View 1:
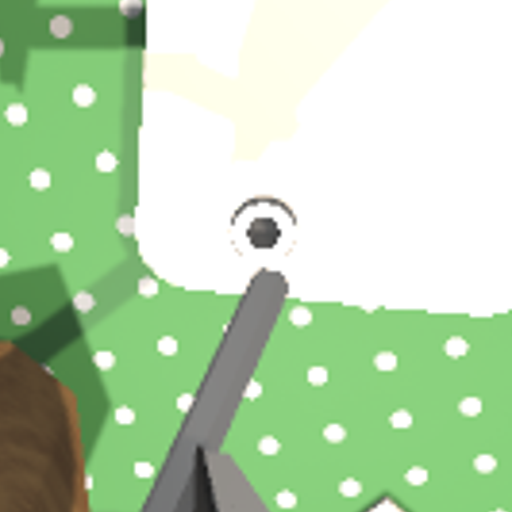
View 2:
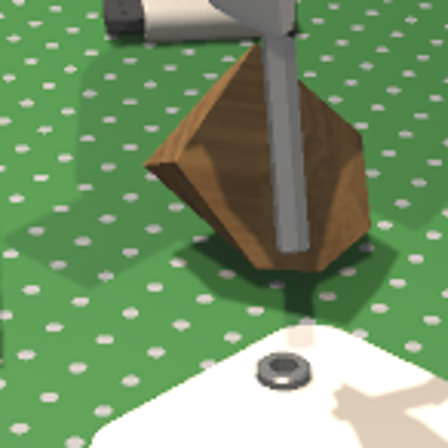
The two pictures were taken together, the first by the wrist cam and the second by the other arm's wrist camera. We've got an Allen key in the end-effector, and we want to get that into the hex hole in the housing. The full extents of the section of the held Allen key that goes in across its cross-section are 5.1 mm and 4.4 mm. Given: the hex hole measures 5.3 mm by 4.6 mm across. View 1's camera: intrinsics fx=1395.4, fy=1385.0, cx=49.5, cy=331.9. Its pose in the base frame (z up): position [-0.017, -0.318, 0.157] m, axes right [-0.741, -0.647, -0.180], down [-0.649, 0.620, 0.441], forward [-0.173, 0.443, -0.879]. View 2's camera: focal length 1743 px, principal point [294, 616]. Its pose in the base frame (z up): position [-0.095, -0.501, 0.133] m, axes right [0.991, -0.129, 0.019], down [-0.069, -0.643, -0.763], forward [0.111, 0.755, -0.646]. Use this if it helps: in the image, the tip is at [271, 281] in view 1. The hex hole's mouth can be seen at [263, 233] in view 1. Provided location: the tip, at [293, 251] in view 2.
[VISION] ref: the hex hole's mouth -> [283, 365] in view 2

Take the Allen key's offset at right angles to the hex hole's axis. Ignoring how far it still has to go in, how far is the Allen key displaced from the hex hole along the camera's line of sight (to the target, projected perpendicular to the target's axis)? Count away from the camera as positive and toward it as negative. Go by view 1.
-3.2 mm
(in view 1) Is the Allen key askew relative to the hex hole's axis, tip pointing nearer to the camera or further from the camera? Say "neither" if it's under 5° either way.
nearer
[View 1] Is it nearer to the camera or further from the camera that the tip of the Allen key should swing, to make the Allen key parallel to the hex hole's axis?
further
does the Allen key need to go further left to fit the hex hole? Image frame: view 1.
yes
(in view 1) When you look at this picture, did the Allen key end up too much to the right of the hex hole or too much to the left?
right
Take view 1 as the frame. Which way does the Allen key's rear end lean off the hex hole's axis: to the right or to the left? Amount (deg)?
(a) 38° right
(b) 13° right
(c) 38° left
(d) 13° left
d
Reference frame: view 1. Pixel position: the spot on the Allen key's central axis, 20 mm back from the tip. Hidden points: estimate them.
[217, 399]
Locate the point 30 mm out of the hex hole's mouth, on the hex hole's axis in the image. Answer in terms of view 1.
[251, 331]
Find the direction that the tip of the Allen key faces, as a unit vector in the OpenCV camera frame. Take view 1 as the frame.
[0.39, -0.68, 0.62]
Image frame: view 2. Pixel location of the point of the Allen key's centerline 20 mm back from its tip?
[283, 114]
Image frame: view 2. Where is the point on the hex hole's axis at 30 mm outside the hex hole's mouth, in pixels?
[286, 194]
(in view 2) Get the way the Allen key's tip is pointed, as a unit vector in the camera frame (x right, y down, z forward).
[0.07, 0.95, 0.30]
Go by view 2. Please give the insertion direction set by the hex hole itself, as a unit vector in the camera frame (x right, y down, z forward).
[-0.02, 0.76, 0.65]
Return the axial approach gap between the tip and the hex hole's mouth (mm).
22.3
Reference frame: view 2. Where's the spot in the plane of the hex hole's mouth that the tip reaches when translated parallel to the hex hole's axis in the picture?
[290, 376]
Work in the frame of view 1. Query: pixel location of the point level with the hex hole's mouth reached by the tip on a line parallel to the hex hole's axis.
[278, 212]
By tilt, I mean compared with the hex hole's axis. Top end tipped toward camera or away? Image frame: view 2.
away
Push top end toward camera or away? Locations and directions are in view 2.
toward
